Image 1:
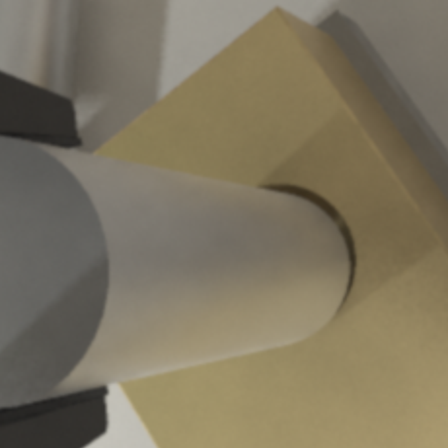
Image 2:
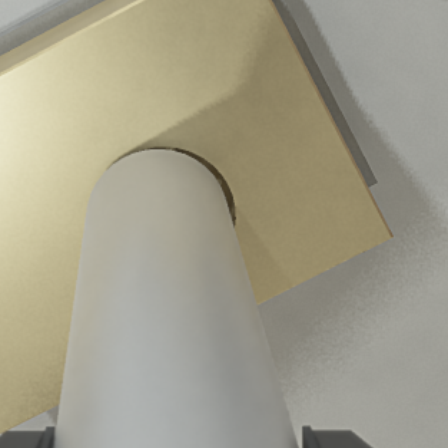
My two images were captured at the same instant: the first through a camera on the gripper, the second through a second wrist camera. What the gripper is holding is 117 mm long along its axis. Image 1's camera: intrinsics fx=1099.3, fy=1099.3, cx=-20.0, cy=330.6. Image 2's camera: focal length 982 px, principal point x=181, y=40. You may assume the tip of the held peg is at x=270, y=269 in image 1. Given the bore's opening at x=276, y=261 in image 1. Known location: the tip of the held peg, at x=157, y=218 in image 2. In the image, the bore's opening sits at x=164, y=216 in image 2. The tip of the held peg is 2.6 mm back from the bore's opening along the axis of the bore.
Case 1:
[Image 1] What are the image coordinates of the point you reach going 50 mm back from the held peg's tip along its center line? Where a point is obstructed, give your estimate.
x=186, y=270

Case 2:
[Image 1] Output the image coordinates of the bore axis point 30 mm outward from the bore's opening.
x=231, y=268

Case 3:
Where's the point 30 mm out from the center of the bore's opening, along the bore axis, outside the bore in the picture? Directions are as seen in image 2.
x=162, y=267

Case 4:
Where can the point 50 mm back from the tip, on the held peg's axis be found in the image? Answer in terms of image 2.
x=164, y=315

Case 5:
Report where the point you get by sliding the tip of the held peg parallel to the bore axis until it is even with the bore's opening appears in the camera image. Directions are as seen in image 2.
x=157, y=214

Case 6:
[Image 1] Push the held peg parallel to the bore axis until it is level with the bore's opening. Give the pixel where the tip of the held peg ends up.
x=274, y=269

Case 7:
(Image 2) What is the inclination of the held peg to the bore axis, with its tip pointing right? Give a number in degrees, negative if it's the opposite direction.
-3

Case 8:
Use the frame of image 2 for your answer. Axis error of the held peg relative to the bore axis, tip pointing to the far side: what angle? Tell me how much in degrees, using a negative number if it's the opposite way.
0

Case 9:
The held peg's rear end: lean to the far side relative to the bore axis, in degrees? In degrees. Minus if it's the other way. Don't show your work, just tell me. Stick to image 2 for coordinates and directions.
0

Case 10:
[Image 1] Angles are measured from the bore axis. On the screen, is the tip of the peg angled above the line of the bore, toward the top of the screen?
No

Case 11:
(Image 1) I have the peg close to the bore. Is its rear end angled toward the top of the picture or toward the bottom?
Top
